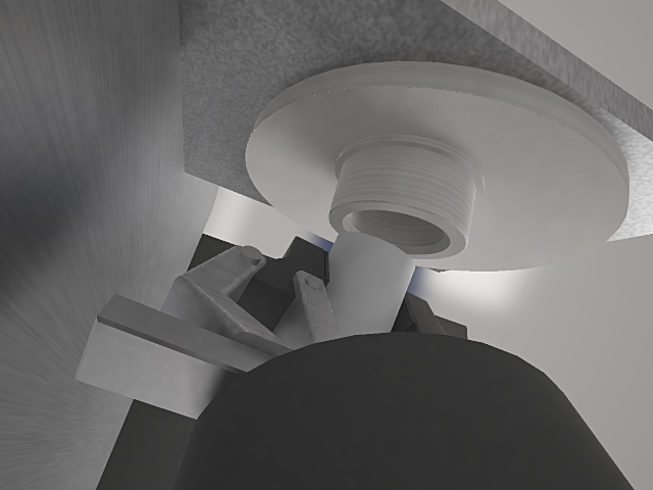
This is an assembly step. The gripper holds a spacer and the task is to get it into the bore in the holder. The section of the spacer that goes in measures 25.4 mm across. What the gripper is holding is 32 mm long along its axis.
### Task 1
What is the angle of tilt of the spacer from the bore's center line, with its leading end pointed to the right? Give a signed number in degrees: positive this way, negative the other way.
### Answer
10
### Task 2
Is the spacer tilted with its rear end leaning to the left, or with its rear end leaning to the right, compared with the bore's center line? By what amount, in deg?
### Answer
10° left
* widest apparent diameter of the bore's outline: 96 px
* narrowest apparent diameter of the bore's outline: 34 px
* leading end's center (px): (374, 253)
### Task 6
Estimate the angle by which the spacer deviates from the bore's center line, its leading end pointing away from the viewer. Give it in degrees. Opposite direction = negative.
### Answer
2
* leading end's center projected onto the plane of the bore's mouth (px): (378, 240)
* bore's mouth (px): (394, 234)
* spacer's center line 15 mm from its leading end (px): (355, 297)
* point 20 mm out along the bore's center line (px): (379, 302)
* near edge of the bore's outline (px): (399, 216)
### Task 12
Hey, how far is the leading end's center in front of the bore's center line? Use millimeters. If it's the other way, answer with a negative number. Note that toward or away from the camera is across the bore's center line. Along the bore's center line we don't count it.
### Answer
-7.4
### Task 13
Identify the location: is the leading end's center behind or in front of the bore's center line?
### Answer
behind
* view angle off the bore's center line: 69°
